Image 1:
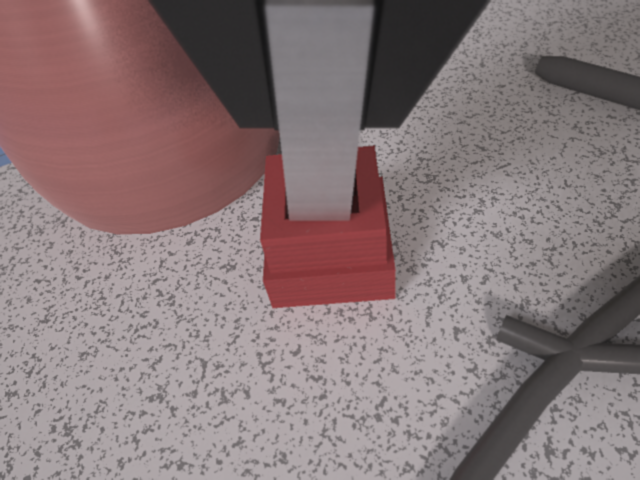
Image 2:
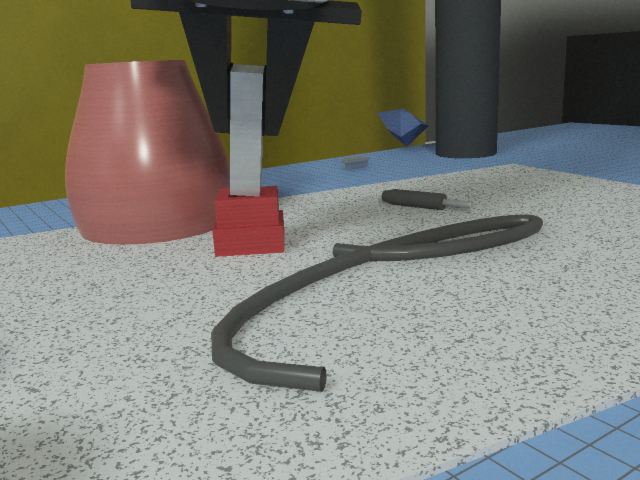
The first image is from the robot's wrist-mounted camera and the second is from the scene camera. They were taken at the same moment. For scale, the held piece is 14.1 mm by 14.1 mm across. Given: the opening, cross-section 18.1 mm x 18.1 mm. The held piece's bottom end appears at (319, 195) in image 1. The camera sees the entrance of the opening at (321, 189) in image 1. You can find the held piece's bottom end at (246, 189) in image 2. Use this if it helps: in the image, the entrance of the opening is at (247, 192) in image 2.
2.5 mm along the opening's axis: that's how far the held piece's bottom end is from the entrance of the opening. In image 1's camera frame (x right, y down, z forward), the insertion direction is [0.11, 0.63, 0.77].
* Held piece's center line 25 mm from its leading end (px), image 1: (319, 128)
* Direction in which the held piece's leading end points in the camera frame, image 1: [0.00, 0.44, 0.90]
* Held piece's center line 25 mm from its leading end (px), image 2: (246, 140)
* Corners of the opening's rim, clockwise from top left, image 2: (230, 190), (266, 188), (265, 195), (227, 197)
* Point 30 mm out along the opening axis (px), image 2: (242, 131)
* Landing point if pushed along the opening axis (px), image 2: (246, 194)
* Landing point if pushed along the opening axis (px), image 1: (320, 202)
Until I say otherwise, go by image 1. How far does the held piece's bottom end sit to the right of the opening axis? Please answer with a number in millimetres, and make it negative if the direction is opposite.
-0.6
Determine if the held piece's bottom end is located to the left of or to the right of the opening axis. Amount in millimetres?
0.6 mm left
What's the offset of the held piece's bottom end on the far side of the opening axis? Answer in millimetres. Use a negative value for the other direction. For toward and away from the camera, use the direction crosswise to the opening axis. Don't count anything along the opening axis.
-4.3
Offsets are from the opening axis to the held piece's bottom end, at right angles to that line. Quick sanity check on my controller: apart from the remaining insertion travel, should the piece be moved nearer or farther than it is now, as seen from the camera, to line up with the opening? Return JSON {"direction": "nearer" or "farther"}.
{"direction": "farther"}
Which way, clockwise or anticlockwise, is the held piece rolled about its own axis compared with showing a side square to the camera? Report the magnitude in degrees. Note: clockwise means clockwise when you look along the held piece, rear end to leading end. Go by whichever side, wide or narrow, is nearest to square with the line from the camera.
0°
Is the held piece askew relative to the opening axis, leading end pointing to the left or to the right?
Left
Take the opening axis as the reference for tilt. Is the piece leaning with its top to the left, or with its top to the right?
Top to the right
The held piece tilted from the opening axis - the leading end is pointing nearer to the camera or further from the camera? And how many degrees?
14° further
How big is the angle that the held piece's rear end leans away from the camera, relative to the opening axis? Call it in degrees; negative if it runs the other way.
-14
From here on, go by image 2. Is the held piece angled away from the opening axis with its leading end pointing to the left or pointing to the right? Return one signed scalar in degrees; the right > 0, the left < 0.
-5
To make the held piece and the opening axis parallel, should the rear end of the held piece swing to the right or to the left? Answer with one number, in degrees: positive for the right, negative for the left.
-5
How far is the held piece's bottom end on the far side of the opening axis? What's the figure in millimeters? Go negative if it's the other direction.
-4.4
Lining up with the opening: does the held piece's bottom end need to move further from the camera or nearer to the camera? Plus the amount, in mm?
4.4 mm further
